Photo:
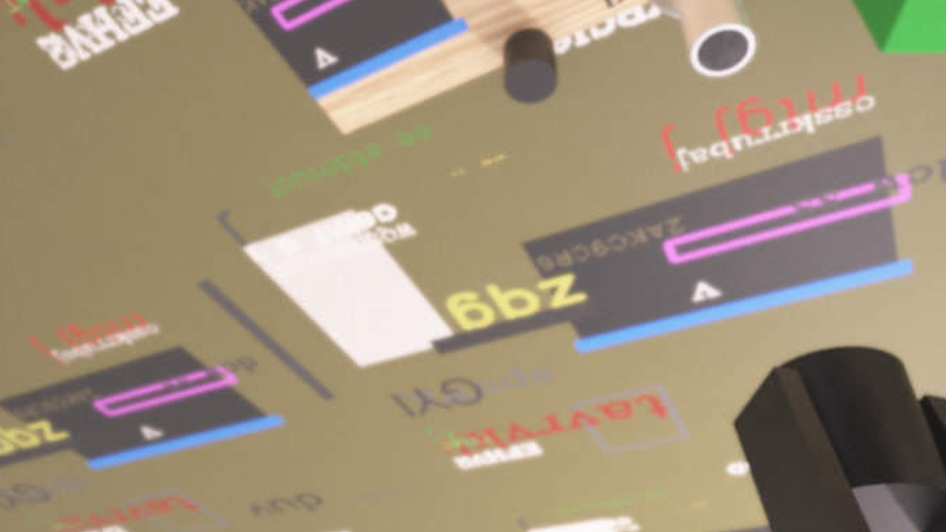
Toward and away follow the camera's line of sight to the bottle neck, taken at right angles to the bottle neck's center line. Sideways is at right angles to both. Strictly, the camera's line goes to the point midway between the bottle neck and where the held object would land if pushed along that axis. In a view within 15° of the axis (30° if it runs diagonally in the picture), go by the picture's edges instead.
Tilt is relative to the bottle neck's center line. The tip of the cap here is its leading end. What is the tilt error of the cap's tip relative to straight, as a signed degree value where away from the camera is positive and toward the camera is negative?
-2°
